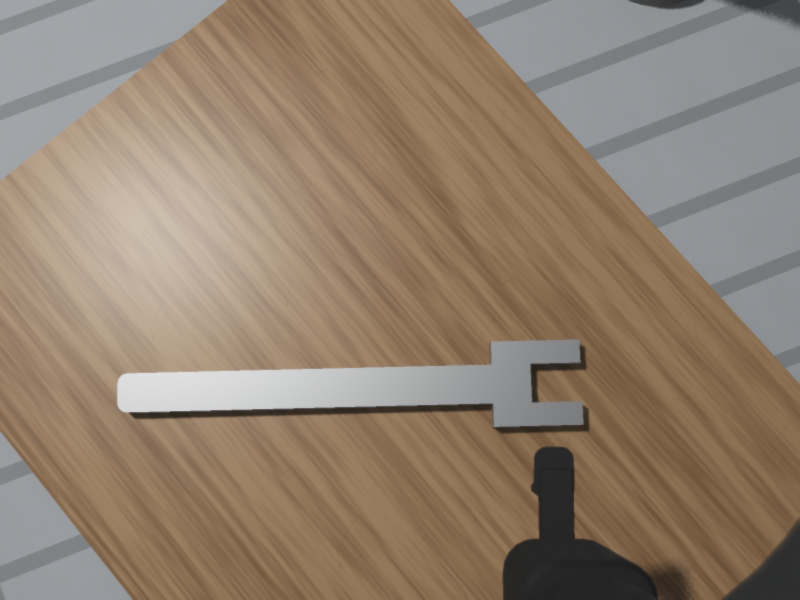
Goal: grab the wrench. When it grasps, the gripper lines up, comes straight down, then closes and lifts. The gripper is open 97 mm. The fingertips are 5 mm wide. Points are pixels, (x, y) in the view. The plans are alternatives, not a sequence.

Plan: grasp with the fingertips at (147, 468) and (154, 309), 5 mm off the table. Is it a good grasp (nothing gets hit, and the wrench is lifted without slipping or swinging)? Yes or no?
No

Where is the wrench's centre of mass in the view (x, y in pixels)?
(371, 387)

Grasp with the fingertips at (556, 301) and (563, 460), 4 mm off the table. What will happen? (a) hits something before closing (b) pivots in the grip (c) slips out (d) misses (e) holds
b

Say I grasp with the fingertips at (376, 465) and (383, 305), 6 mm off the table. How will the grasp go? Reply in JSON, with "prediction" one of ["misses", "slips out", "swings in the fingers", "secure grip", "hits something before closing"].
{"prediction": "secure grip"}

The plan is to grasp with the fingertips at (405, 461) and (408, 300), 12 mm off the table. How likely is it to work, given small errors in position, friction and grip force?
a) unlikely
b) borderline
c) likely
b
